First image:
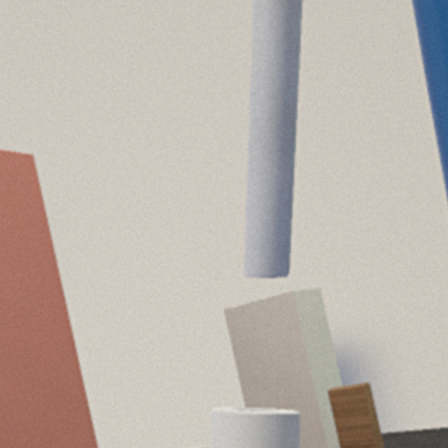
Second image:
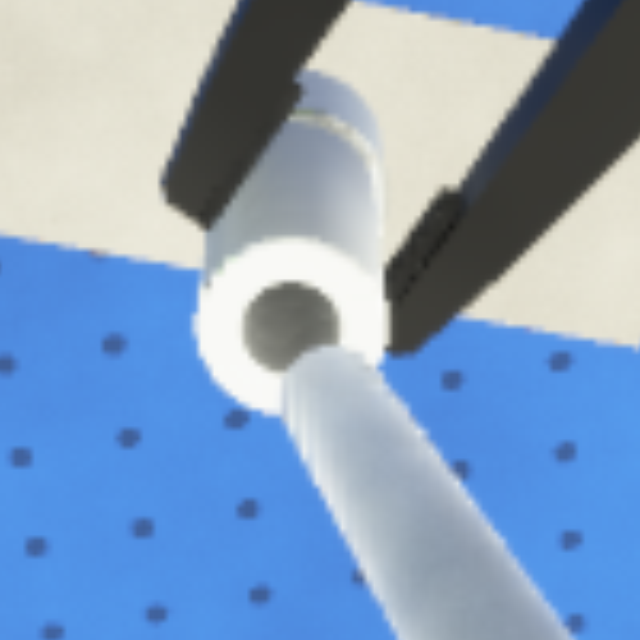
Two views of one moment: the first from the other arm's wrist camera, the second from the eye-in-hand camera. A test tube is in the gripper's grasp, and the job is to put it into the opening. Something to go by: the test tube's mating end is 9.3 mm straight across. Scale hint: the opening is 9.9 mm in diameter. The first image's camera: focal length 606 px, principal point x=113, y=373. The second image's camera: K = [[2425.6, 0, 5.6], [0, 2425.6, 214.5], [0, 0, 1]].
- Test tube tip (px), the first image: x=266, y=277
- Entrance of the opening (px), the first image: x=255, y=409
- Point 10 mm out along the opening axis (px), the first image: x=256, y=363
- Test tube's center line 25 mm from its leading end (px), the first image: x=271, y=150
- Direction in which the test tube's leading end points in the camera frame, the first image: [0.01, 0.98, 0.19]
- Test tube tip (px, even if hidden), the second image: x=330, y=395
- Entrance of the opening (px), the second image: x=291, y=329
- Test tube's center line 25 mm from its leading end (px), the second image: x=382, y=480
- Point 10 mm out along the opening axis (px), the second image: x=291, y=366
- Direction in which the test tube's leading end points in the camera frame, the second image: [-0.03, -0.19, 0.98]
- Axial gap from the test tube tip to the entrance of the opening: 27.7 mm
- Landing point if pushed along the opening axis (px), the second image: x=326, y=286
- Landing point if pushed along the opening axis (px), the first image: x=262, y=411
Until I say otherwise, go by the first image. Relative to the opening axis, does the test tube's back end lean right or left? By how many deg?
1° right
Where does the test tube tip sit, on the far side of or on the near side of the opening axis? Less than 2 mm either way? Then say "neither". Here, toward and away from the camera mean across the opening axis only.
Near side
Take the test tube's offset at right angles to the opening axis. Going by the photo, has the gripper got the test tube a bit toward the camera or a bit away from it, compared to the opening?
A bit toward the camera, 5.4 mm.
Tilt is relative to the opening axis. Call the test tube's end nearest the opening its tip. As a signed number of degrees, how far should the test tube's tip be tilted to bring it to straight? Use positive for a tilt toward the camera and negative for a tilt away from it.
+11°
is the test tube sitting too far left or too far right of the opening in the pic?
too far right
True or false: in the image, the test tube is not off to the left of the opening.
True
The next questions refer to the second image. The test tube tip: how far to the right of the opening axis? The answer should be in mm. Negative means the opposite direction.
3.5
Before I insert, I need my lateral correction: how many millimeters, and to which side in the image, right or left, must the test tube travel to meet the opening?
3.5 mm, left
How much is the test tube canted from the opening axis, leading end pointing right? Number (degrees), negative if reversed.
-9
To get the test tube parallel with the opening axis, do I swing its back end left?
Yes
